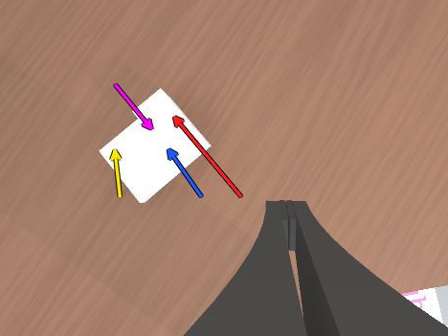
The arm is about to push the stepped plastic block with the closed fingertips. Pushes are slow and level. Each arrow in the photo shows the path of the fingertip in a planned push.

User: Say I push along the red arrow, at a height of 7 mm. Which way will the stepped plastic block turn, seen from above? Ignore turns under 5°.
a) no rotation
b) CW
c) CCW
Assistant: c
